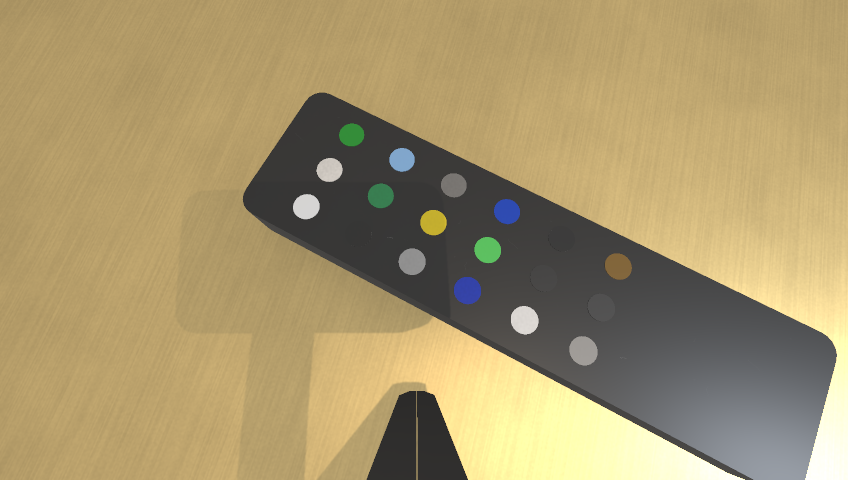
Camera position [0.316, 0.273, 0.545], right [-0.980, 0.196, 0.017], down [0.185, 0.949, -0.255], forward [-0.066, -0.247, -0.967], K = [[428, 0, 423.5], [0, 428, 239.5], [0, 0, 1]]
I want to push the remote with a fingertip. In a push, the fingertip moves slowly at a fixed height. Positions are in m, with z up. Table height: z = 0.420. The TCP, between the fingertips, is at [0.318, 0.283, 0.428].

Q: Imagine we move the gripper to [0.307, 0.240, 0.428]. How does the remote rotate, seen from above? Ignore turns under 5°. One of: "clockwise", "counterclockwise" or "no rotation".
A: clockwise

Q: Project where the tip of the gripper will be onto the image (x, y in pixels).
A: [428, 229]

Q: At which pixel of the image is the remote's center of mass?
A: [521, 276]

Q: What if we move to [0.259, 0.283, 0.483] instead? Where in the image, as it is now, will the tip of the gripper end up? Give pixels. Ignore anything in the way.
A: [825, 348]
